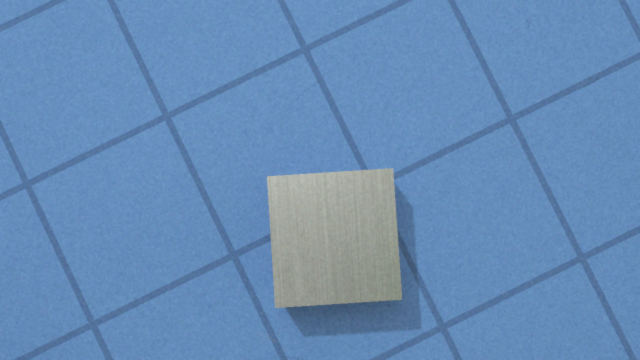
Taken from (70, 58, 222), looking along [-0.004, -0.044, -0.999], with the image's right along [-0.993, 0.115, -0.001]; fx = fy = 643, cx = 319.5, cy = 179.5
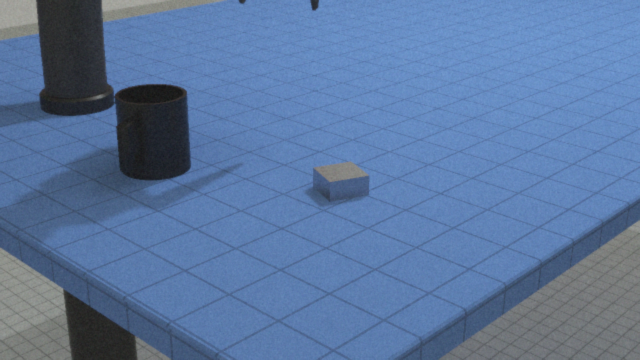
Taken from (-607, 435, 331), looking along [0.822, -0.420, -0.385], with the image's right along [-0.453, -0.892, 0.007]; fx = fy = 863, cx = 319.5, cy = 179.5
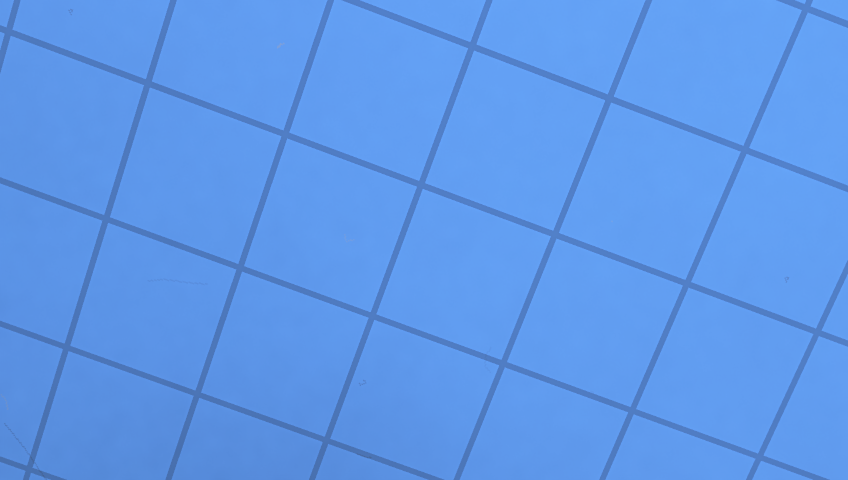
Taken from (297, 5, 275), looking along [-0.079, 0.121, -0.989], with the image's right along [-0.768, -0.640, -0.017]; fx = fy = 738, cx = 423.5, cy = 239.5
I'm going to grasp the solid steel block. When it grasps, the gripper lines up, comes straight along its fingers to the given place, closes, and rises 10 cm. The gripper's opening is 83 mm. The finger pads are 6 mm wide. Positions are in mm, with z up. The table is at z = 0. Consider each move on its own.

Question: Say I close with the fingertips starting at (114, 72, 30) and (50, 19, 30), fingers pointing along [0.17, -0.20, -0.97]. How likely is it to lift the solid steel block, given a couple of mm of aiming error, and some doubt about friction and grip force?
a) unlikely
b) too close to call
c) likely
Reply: a

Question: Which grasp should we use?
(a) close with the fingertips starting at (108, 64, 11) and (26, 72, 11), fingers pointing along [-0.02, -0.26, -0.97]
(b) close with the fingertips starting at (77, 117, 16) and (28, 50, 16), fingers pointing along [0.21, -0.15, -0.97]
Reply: (a)

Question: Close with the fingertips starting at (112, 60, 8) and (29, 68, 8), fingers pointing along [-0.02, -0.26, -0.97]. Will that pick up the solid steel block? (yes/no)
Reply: yes

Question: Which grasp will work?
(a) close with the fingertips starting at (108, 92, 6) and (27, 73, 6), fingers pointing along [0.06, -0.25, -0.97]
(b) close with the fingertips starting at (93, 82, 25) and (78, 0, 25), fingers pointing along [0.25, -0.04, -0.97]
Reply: (a)

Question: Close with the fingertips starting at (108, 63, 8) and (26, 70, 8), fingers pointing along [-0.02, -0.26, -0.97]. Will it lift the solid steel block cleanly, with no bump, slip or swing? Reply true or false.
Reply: true
